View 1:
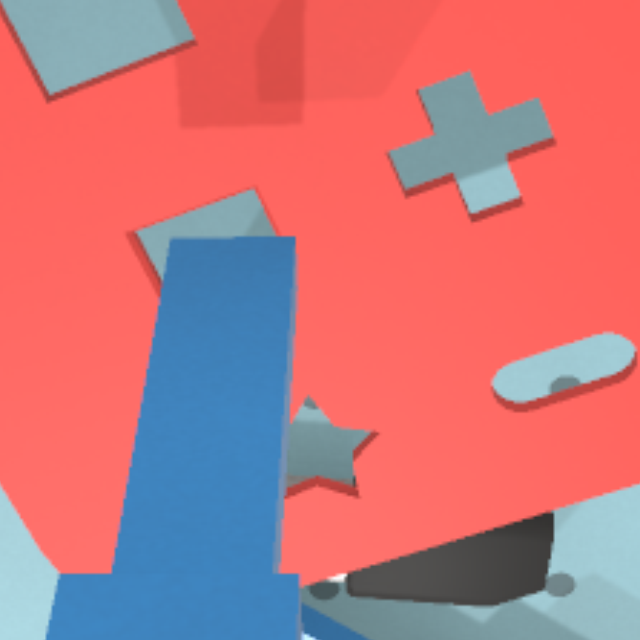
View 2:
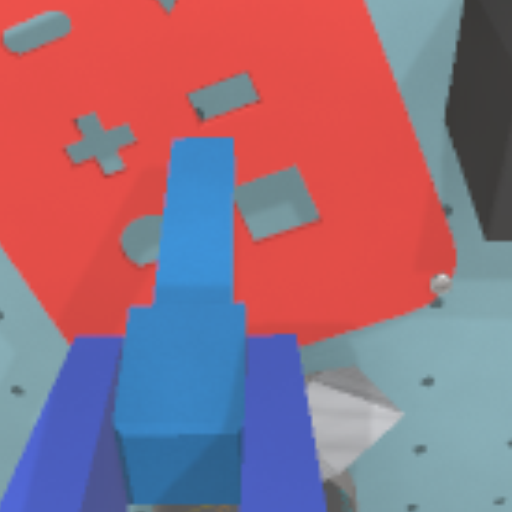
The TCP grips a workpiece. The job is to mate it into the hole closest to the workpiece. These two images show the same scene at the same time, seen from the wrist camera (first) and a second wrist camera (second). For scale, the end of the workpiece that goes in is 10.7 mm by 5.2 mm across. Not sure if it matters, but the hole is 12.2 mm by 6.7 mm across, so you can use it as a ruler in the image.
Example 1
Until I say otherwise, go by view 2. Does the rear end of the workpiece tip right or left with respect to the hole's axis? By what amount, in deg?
Right, 1 deg

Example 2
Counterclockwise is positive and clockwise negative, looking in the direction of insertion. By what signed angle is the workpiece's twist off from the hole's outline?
-21°

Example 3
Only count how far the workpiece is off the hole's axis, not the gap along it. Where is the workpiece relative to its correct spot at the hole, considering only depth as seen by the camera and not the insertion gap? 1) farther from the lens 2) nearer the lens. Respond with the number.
1

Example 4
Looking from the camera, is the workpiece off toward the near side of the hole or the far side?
Far side
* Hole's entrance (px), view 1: (207, 243)
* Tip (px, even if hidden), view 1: (234, 259)
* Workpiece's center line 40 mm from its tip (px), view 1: (199, 555)
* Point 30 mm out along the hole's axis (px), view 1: (183, 434)
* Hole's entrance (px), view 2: (222, 100)
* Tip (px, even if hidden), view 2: (204, 148)
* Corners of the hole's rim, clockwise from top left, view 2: (185, 96), (246, 73), (260, 103), (200, 125)
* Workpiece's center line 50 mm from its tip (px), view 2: (191, 341)
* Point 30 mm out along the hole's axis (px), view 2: (217, 190)
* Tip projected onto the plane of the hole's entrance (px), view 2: (206, 120)
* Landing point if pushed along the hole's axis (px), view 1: (240, 202)

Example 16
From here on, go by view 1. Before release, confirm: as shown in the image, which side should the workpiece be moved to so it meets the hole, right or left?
Left

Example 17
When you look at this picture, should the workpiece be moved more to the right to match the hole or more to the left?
left
